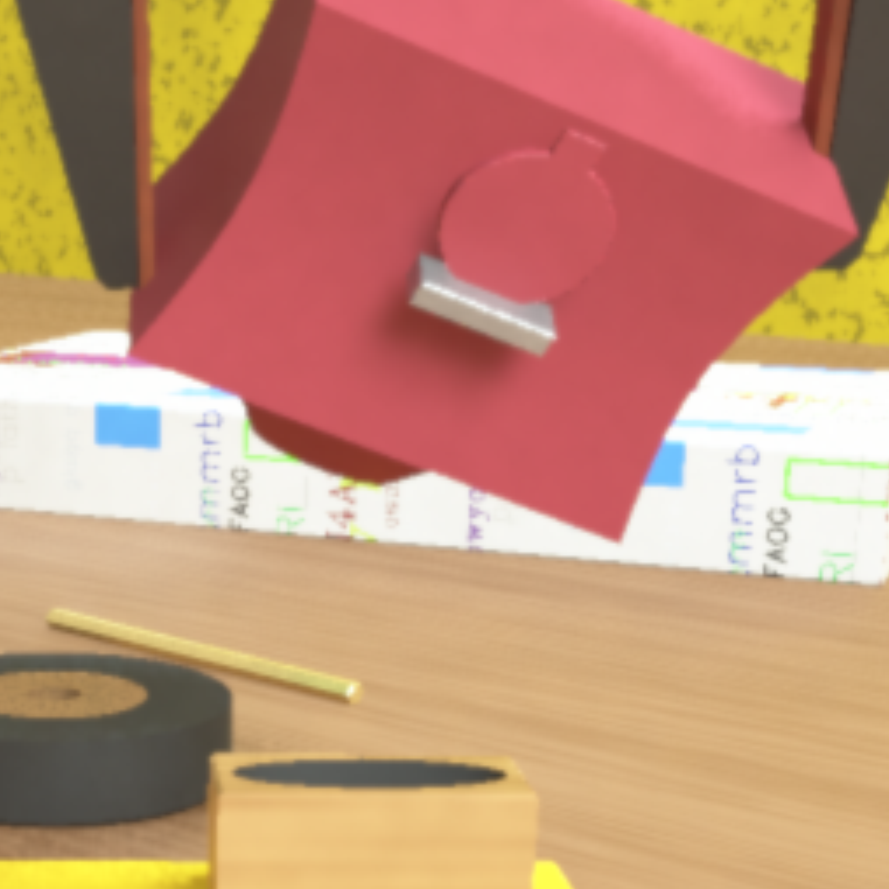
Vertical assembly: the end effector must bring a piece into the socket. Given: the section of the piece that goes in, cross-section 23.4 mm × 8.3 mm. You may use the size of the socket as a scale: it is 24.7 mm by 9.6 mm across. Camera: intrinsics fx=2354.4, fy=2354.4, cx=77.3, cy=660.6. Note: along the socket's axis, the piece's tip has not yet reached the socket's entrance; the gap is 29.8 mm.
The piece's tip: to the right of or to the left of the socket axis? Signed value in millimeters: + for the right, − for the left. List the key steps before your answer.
Lower end at [320, 454], socket at [369, 773]
Gap along the axis ≈ 29.8 mm
Pushed straight in, it lands at [310, 798]
Its miss has a component of 58.2 px to the left
Scale that way ≈ 11.48 px/mm
Offset = 58.2 / 11.48 = 5.1 mm
=> -5.1
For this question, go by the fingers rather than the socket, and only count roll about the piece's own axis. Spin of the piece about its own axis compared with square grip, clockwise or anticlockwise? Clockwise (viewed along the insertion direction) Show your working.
Across its lower end, its midline runs from [252, 428] to [388, 480]
Square in the fingers, that would run from [252, 430] to [387, 478]
So it's rolled about 2° clockwise
=> clockwise
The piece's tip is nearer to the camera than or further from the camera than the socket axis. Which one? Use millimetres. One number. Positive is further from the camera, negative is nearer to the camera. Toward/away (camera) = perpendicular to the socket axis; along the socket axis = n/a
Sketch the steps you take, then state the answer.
Lower end at [320, 454], socket at [369, 773]
Gap along the axis ≈ 29.8 mm
Pushed straight in, it lands at [310, 798]
Its miss has a component of 27.3 px nearer to the camera
Scale that way ≈ 3.26 px/mm
Offset = 27.3 / 3.26 = 8.4 mm
=> -8.4
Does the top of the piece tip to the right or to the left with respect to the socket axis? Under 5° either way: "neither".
right
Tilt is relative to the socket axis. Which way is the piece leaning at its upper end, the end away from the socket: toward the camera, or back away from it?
Toward the camera
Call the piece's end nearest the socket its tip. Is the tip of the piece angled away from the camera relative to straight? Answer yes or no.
yes
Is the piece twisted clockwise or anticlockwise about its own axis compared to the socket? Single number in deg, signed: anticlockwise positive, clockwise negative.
3
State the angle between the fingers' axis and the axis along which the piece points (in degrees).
27
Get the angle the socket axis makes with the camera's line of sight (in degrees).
74
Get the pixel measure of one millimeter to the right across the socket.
11.3
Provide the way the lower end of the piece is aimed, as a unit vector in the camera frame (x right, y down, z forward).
[-0.39, 0.67, 0.63]
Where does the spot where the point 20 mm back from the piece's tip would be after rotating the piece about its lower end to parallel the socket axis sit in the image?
[328, 209]
